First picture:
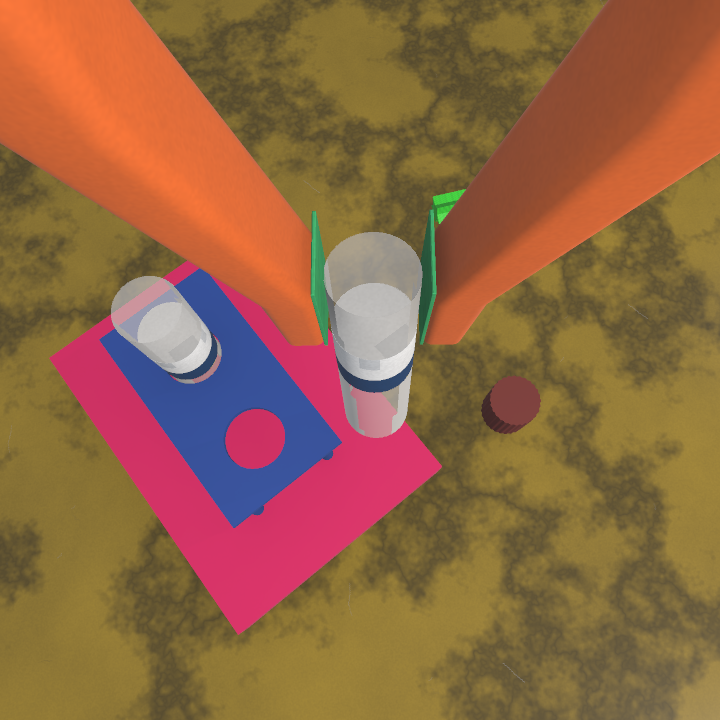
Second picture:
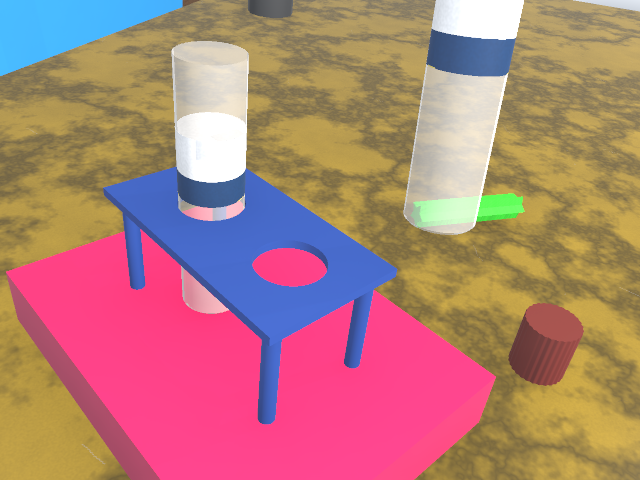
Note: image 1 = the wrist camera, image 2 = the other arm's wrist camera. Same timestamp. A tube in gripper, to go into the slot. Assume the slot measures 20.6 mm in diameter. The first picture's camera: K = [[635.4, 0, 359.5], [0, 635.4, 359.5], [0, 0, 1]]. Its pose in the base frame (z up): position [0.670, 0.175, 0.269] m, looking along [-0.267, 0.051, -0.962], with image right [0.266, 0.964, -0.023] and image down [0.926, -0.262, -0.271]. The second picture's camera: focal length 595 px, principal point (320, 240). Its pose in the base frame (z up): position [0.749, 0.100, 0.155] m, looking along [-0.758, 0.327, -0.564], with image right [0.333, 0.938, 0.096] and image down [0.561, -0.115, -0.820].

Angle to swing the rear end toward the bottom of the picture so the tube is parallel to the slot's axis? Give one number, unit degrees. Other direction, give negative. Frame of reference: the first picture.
8

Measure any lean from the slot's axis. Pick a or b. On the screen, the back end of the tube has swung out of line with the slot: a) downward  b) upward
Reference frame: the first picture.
b

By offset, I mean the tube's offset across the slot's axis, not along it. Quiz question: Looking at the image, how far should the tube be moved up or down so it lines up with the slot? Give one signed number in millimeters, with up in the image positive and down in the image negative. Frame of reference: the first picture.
-7.5 mm

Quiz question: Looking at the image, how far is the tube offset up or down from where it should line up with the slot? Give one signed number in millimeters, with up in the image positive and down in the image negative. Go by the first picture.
+7.5 mm
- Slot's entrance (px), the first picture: (254, 437)
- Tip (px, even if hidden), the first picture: (376, 408)
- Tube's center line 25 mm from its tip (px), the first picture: (375, 380)
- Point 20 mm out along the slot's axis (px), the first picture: (242, 427)
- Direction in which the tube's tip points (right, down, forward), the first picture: [0.03, 0.40, 0.92]
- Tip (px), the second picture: (438, 220)
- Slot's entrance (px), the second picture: (290, 262)
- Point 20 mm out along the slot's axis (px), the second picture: (295, 198)
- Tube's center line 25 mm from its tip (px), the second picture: (454, 132)
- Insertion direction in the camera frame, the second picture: [-0.10, 0.82, 0.56]
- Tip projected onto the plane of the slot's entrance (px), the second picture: (430, 251)
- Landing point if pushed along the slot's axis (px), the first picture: (376, 415)
